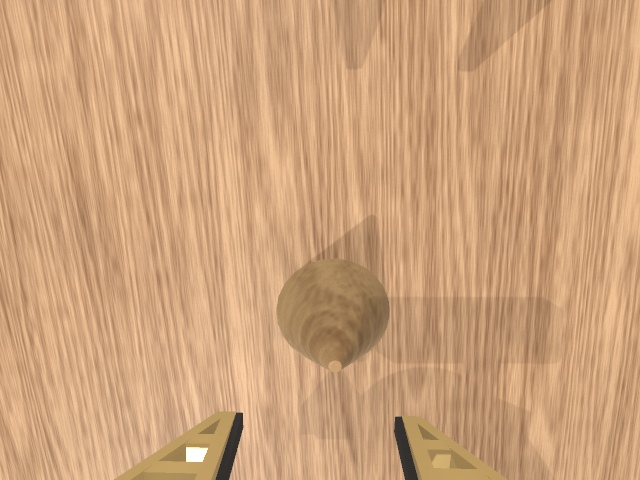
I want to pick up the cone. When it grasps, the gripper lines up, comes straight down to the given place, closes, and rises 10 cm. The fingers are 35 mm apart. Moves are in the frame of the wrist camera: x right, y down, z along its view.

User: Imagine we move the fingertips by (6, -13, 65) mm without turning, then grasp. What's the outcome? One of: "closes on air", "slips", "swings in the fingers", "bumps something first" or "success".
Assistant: slips

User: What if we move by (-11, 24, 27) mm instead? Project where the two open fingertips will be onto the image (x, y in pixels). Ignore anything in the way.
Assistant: (221, 465) and (341, 468)

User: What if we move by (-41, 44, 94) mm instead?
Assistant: (187, 433) and (266, 435)

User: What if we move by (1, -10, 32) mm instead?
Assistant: (266, 345) and (381, 348)

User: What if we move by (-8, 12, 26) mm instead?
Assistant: (230, 425) and (351, 428)

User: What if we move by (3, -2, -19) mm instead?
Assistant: (243, 448) and (427, 452)

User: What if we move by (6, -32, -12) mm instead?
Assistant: (264, 287) and (435, 291)

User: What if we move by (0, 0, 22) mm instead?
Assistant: (257, 388) and (382, 391)
